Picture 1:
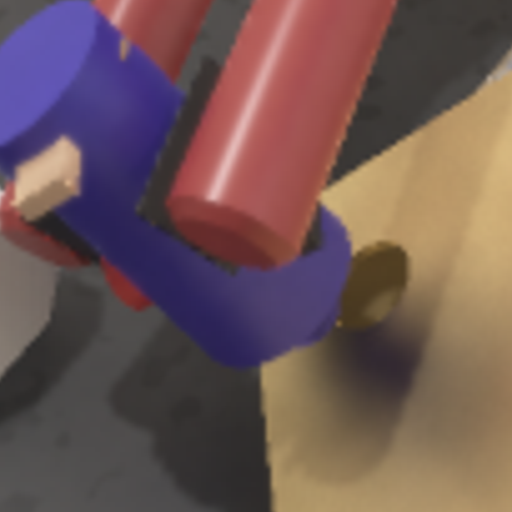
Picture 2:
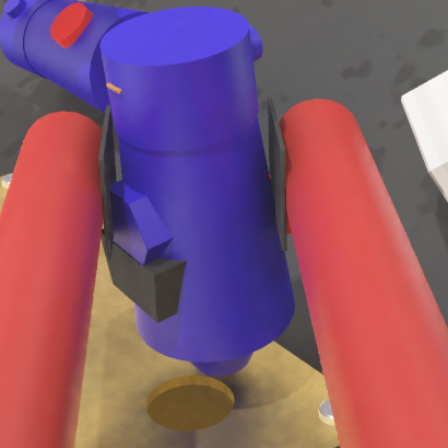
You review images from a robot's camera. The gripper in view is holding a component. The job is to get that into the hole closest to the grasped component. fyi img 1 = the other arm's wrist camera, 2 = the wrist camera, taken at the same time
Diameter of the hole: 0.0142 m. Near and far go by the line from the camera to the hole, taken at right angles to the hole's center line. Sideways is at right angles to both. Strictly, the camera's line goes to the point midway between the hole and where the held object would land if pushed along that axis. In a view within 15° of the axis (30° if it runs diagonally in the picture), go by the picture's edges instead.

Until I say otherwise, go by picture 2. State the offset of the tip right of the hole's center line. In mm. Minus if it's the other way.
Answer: 5.6
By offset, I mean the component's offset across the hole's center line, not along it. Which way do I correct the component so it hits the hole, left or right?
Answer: left
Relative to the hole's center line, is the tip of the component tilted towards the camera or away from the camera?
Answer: Away
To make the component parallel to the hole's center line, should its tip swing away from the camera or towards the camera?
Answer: Towards
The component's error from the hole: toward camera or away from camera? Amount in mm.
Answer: Away from camera, 7.1 mm.
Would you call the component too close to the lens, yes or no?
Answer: No
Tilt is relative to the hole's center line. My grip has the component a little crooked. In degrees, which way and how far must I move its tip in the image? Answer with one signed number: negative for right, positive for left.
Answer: 4.0°
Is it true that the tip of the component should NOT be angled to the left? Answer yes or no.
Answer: no
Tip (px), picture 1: [310, 318]
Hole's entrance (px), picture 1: [369, 284]
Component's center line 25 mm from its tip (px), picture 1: [200, 222]
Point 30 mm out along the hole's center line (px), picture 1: [225, 177]
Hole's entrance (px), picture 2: [189, 402]
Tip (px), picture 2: [221, 356]
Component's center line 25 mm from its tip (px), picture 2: [202, 227]
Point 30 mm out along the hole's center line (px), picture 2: [177, 235]
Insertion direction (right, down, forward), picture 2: [0.07, 0.93, 0.35]
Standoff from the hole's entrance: 3.2 mm
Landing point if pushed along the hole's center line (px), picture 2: [222, 373]
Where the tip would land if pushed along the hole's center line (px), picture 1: [324, 327]
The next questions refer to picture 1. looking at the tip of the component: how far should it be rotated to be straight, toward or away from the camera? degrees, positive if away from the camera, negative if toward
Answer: -2.2°
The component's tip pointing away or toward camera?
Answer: away
